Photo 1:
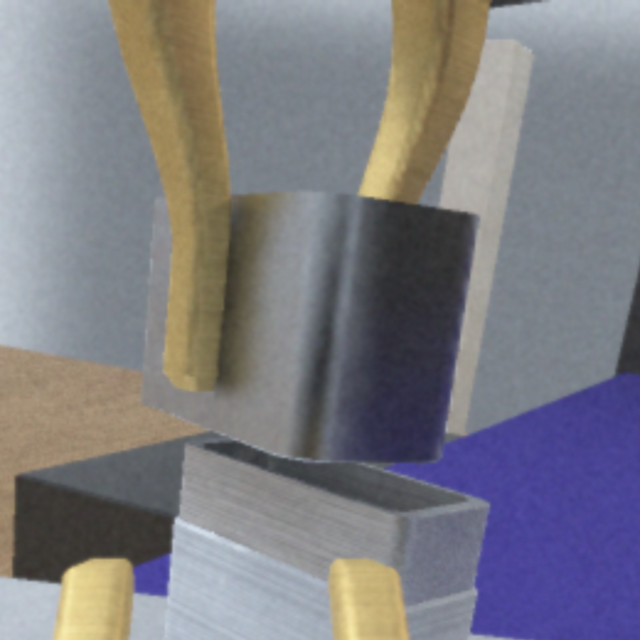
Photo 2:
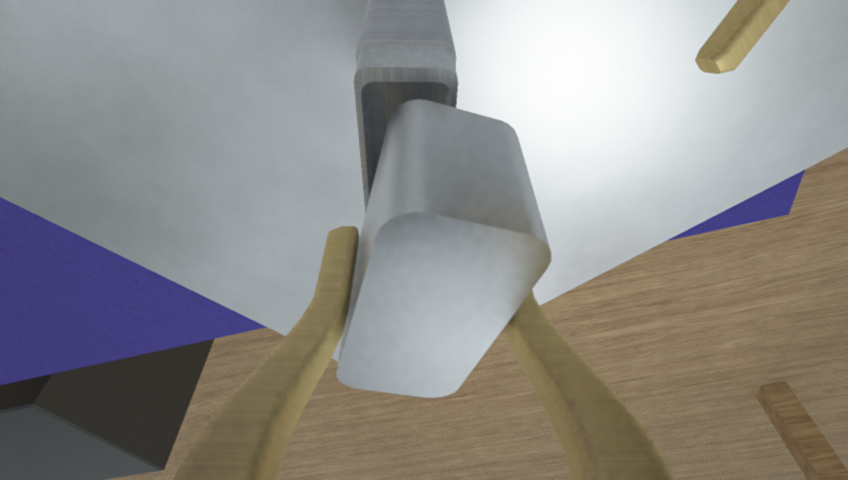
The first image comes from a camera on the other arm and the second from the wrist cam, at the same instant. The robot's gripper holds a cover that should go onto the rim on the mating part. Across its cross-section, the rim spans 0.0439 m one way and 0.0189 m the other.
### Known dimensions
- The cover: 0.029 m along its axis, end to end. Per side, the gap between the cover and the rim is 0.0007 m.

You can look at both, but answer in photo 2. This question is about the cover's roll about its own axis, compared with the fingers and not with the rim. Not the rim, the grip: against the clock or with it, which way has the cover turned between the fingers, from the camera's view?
with
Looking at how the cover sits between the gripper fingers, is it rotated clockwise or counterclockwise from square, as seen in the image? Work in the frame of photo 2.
Clockwise
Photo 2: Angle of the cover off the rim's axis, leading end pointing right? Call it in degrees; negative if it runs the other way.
2
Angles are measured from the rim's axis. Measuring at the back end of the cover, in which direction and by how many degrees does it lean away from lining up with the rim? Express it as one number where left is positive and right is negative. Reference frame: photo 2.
+2°
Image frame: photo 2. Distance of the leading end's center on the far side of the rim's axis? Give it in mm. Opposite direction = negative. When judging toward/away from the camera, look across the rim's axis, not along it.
7.1
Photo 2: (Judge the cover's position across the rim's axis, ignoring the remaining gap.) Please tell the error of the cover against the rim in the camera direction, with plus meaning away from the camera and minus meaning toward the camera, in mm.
+7.1 mm
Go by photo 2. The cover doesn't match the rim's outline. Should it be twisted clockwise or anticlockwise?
anticlockwise
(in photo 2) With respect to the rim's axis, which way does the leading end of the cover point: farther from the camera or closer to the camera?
closer
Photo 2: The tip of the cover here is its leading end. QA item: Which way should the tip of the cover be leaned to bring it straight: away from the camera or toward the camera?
The tip should be leaned 2° away from the camera.
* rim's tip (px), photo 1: (328, 470)
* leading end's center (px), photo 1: (277, 428)
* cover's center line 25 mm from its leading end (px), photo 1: (297, 241)
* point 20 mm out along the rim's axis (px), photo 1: (348, 324)
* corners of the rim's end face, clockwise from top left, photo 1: (177, 440), (268, 434), (498, 504), (409, 520)
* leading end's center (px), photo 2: (425, 211)
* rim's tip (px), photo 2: (406, 171)
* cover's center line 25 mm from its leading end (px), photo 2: (426, 307)
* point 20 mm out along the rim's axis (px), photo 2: (406, 235)
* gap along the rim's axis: 4.7 mm
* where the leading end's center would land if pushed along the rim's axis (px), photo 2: (424, 198)
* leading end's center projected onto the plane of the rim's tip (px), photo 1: (273, 461)
